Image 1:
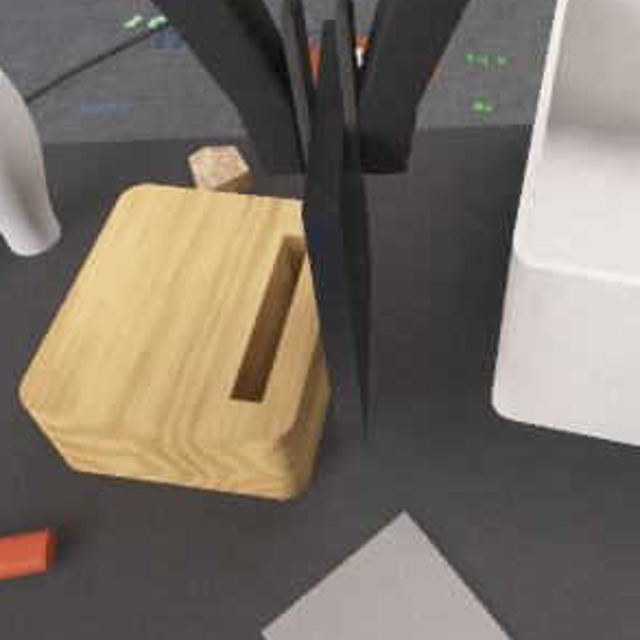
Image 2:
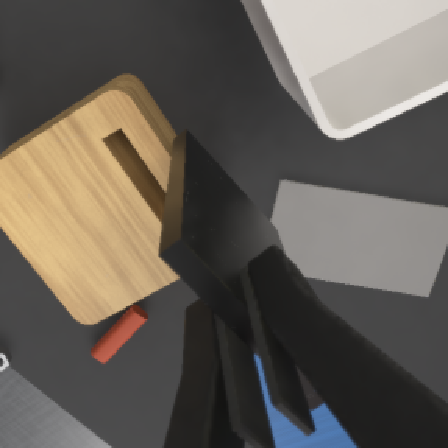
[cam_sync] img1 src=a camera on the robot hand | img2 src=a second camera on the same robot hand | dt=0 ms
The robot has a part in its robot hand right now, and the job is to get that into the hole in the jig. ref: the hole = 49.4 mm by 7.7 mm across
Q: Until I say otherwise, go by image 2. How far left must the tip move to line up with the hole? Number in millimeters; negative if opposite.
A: 25.2
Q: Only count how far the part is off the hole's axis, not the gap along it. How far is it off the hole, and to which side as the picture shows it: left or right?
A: 25.2 mm to the right
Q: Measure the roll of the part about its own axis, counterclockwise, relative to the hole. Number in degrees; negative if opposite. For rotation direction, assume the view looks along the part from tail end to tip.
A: 9
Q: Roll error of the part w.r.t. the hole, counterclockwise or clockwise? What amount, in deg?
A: 9° counterclockwise
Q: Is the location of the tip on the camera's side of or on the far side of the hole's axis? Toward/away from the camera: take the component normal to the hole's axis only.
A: Camera's side
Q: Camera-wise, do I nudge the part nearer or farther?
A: farther
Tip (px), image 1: (357, 351)
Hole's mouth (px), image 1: (273, 311)
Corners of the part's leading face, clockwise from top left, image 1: (349, 271), (371, 270), (365, 447), (339, 447)
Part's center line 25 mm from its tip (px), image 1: (350, 290)
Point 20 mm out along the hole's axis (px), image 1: (262, 263)
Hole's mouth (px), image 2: (152, 192)
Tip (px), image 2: (226, 185)
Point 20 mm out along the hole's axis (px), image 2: (147, 216)
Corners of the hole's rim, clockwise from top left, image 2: (101, 139), (120, 127), (199, 241), (181, 251)
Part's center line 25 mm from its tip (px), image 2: (231, 216)
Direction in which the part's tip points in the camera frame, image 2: [0.03, -0.32, 0.95]
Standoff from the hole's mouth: 3.1 mm
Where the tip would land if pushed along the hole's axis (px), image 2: (225, 181)
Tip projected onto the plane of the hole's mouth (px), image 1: (357, 358)
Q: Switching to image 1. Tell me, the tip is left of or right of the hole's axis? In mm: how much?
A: 18.1 mm right
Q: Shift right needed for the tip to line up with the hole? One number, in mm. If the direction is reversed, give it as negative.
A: -18.1
